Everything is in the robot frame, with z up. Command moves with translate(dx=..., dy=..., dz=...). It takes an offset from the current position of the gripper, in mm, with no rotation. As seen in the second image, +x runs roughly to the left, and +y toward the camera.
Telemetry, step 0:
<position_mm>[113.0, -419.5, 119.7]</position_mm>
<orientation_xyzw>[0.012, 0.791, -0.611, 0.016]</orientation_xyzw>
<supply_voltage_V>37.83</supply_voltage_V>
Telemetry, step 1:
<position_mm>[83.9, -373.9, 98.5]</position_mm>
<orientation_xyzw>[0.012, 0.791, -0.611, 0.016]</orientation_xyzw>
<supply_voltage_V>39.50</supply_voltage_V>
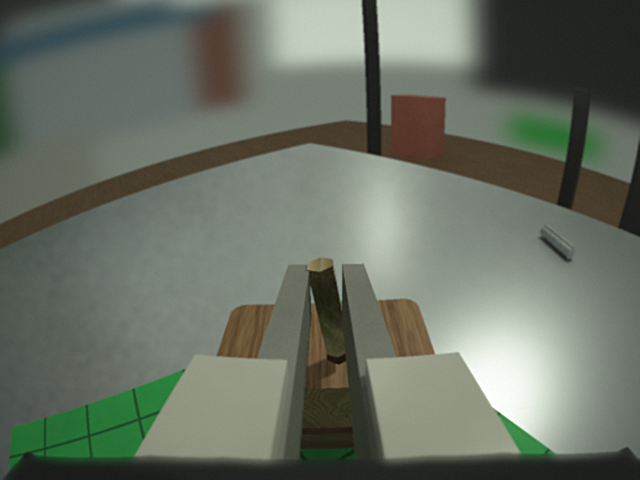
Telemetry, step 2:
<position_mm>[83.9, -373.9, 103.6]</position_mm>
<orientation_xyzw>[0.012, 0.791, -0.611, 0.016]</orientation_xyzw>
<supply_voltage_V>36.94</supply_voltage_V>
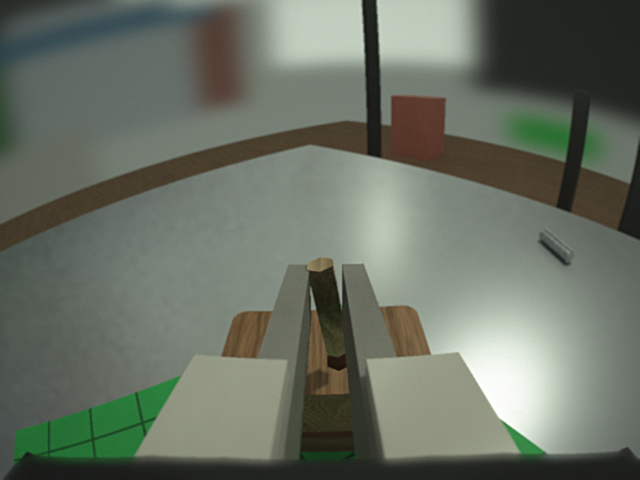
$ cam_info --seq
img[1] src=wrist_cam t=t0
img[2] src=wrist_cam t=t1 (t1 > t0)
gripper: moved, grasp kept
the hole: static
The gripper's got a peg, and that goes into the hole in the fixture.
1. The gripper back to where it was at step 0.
translate(dx=29.1, dy=-45.6, dz=16.1)
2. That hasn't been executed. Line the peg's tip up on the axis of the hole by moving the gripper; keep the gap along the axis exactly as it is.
translate(dx=-0.2, dy=-3.8, dz=0.0)
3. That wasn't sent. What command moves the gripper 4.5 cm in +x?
translate(dx=45.0, dy=0.0, dz=0.0)
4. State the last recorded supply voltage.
36.94 V
